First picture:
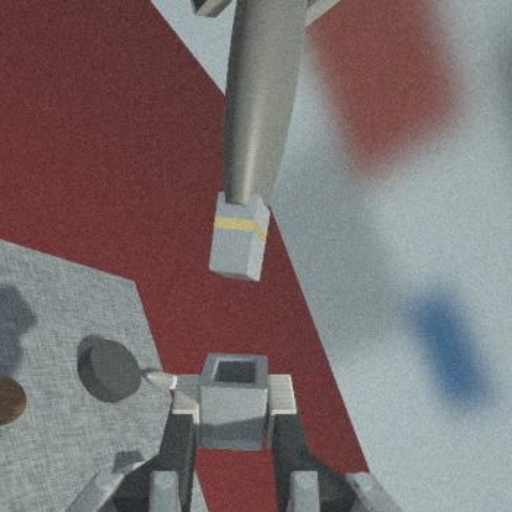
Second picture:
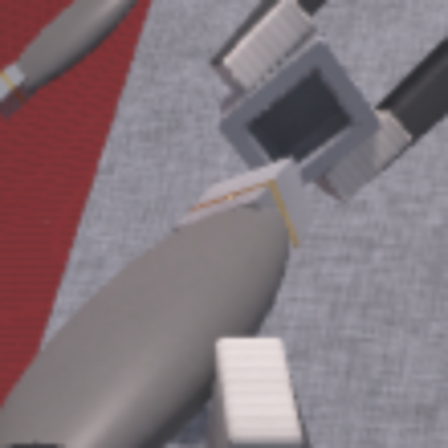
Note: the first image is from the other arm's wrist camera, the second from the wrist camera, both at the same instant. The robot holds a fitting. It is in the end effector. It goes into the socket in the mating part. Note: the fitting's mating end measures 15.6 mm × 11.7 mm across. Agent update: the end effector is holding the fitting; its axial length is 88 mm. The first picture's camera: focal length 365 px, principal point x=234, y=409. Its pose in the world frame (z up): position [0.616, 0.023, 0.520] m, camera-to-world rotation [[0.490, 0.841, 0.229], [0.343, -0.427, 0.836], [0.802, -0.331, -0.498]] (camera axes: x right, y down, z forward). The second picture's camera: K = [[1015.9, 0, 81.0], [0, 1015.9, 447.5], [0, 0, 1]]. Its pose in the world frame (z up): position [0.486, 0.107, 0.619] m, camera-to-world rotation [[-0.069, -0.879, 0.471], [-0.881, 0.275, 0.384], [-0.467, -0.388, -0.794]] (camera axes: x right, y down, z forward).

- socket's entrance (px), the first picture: x=235, y=369
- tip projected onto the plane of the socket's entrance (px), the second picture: x=262, y=162
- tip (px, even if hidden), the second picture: x=265, y=199
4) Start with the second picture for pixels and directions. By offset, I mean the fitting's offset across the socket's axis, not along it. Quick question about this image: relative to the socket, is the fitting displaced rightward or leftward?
It's displaced leftward.
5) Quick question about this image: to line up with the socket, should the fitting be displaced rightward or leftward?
It should be displaced rightward.
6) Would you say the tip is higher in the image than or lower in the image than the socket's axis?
lower
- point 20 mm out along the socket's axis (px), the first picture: x=236, y=309
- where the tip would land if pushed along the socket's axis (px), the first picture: x=233, y=357
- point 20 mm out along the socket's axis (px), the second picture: x=304, y=149
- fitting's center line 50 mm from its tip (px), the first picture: x=262, y=87
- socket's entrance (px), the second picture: x=299, y=125
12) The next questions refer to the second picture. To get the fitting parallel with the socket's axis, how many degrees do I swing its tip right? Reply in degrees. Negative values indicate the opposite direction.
-18
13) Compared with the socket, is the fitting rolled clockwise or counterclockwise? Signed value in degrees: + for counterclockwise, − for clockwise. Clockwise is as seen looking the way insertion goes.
-15
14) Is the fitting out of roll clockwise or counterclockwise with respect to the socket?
clockwise
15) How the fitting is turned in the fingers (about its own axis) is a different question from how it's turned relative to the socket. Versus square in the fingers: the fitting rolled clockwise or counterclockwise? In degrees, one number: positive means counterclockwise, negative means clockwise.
28
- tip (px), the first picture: x=235, y=276
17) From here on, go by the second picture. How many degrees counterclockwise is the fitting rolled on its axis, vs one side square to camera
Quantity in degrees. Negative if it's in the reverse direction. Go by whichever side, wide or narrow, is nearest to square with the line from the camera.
-30
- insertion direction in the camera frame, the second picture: [0.14, -0.49, 0.86]
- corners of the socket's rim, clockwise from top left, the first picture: x=219, y=358, x=255, y=360, x=253, y=382, x=213, y=380
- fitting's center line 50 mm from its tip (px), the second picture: x=159, y=329
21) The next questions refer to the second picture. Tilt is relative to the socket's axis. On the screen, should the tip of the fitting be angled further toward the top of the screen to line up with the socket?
No
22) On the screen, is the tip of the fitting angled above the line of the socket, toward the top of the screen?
Yes
